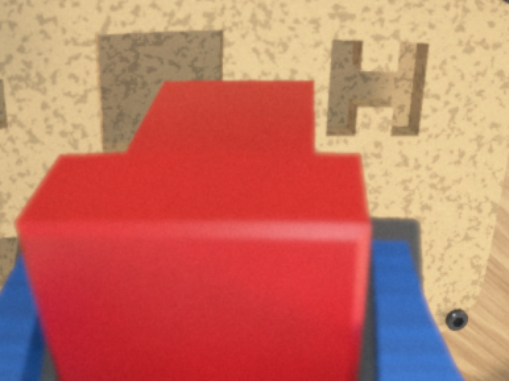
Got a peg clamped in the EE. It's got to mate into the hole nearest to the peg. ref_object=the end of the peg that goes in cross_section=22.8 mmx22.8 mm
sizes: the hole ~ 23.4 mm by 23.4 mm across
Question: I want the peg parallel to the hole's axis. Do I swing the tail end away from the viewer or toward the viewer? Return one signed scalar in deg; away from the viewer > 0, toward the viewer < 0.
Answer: -3
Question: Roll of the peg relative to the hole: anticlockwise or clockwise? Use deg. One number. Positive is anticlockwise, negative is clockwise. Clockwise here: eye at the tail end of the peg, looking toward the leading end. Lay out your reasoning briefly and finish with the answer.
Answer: Across its leading end, its midline runs from x=178, y=144 to x=305, y=145
Matched to the hole, that would run from x=178, y=141 to x=305, y=147
So it's rolled about 3° anticlockwise
Answer: 3
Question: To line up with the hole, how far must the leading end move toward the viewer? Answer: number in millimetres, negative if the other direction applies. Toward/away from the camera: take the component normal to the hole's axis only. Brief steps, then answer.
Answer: Leading end at x=241, y=144, hole at x=160, y=92
Gap along the axis ≈ 22.6 mm
Pushed straight in, it lands at x=226, y=104
Its miss has a component of 26.8 px away from the viewer
Scale that way ≈ 5.03 px/mm
Offset = 26.8 / 5.03 = 5.3 mm
Answer: 5.3
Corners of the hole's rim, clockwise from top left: x=94, y=35, x=223, y=29, x=222, y=148, x=101, y=154
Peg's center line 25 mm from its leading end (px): x=224, y=226
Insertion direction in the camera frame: [-0.20, -0.54, 0.82]
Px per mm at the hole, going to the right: 5.4
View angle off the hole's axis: 15°
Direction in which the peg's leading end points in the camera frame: [0.02, -0.62, 0.79]
